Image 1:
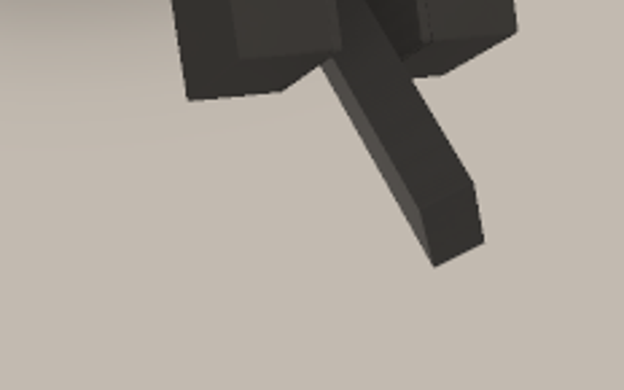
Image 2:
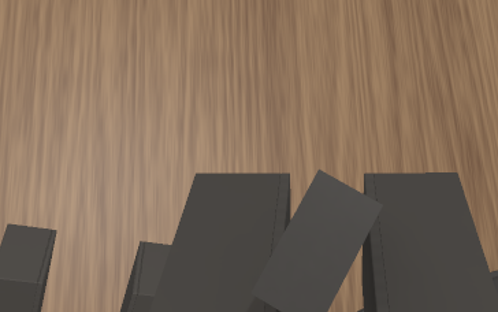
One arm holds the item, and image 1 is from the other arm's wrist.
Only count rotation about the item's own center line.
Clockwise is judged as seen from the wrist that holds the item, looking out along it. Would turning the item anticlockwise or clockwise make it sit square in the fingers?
anticlockwise
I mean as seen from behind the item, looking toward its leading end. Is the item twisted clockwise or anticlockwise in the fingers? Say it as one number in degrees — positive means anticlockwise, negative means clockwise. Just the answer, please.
-28.9
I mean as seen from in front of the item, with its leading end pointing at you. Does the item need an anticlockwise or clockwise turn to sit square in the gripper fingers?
clockwise
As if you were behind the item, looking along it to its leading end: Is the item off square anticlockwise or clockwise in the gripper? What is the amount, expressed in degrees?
28.9° clockwise
